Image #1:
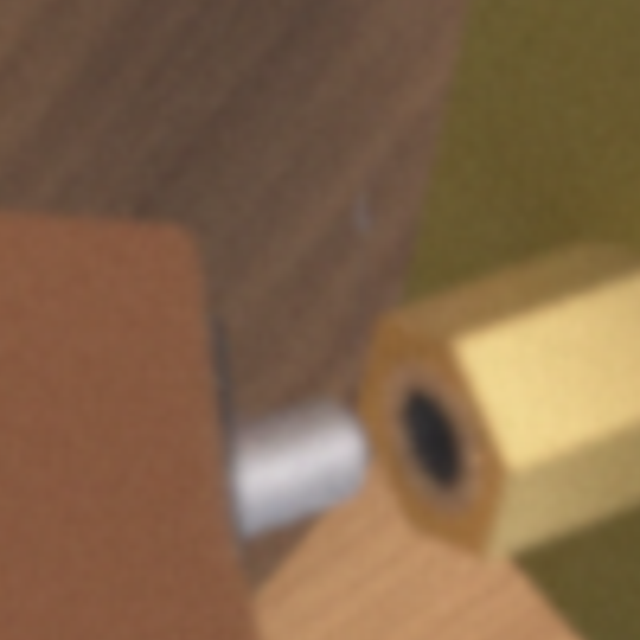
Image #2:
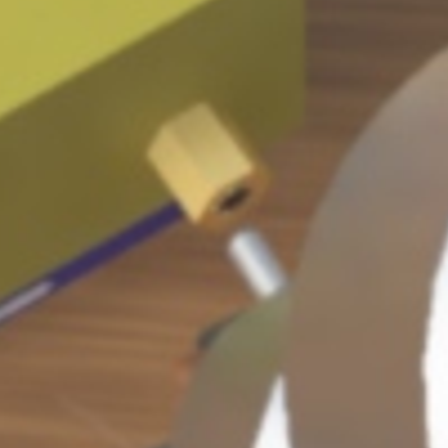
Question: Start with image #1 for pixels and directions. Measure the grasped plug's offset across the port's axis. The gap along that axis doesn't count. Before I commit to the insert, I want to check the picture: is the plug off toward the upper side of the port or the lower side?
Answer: It's off toward the upper side in the picture.
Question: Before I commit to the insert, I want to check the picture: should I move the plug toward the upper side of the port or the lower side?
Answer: Move it toward the lower side in the picture.
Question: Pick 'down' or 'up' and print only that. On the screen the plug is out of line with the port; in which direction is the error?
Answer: up
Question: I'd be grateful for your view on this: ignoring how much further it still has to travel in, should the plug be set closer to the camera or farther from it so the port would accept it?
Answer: farther
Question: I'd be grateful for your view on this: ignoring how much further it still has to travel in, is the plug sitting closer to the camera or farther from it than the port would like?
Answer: closer
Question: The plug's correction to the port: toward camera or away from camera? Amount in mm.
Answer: Away from camera, 1.8 mm.
